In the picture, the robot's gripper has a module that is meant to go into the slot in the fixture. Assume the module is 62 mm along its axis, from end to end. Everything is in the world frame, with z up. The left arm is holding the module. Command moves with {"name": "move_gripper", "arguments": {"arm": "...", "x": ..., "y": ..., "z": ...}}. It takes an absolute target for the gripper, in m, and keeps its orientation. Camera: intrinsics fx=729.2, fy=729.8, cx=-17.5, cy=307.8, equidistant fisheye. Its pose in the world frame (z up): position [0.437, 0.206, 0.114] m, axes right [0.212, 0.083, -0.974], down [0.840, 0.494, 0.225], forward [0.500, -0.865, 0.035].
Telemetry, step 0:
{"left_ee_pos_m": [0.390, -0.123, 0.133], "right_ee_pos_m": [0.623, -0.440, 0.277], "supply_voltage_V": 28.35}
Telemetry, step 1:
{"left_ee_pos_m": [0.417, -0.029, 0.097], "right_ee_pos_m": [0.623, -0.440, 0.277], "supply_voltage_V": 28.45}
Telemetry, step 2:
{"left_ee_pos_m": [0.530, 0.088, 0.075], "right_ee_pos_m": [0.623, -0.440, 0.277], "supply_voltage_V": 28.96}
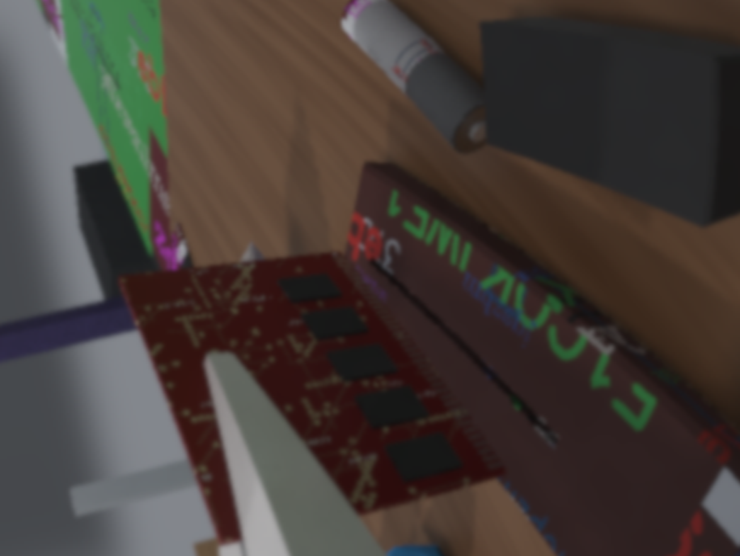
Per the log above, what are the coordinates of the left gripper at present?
[0.530, 0.088, 0.075]
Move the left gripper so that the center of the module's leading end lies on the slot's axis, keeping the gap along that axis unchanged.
{"name": "move_gripper", "arguments": {"arm": "left", "x": 0.528, "y": 0.088, "z": 0.075}}
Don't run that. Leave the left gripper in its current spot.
{"name": "move_gripper", "arguments": {"arm": "left", "x": 0.530, "y": 0.088, "z": 0.075}}
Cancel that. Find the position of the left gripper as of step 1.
[0.417, -0.029, 0.097]
